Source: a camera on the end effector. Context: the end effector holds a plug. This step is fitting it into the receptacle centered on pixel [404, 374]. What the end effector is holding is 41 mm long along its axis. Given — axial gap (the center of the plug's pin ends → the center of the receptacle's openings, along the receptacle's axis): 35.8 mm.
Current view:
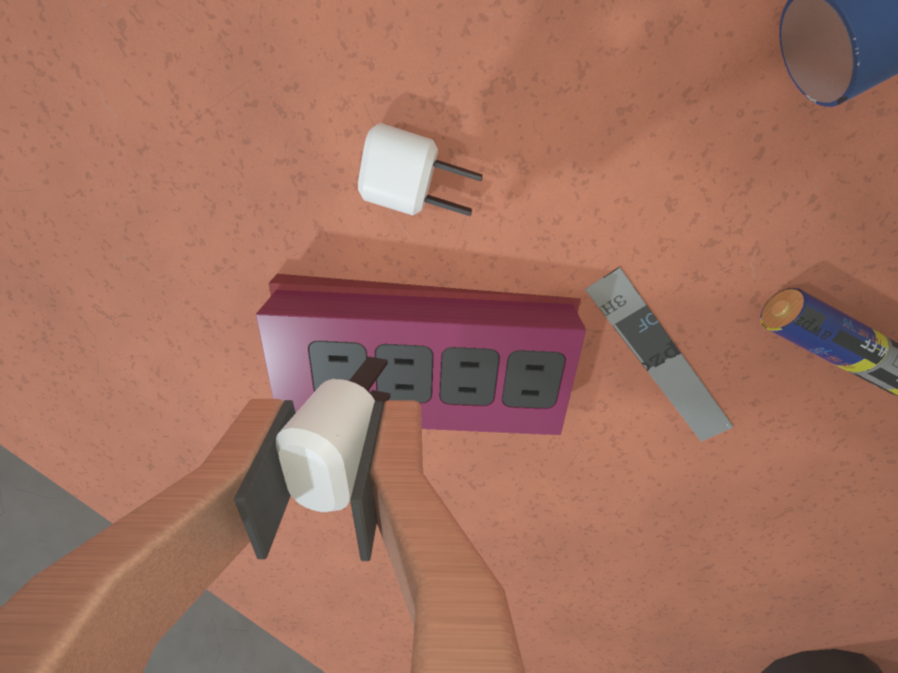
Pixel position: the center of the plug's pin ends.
x=380, y=376
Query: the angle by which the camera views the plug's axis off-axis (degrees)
44
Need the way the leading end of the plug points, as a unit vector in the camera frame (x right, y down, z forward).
[0.27, -0.50, 0.82]
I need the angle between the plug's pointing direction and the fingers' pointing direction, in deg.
15
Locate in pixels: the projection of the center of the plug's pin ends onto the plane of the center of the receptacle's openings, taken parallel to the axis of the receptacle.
x=394, y=320
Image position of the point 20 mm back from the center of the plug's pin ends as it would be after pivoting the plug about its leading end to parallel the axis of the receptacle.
x=369, y=420
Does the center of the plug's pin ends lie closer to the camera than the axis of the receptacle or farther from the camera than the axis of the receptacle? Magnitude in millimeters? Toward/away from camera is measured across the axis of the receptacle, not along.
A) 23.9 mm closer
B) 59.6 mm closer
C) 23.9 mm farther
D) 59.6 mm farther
A
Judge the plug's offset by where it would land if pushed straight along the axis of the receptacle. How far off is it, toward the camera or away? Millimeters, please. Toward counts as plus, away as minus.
+23.9 mm
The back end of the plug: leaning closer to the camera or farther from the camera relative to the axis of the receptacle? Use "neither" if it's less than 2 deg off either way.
Farther
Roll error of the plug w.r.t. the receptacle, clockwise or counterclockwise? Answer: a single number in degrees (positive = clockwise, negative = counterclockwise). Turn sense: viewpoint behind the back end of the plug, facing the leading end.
-2
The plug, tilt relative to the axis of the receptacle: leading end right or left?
Right
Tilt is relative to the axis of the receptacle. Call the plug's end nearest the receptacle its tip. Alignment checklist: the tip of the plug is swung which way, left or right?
right
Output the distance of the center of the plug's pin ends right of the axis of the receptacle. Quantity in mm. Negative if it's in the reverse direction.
-8.1
